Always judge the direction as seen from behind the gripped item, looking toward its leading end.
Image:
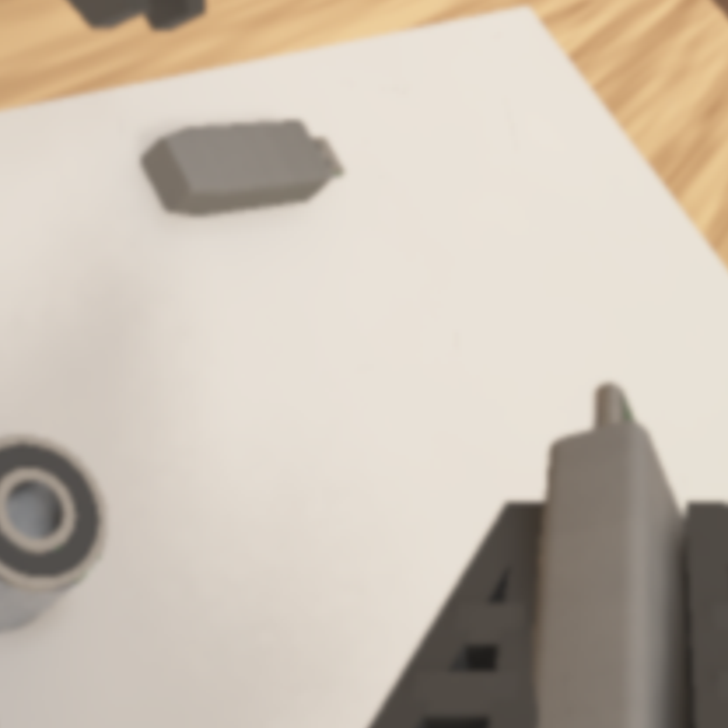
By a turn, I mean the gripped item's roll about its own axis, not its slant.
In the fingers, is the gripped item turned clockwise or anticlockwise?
anticlockwise
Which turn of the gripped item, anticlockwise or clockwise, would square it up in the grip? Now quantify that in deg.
clockwise, 18°
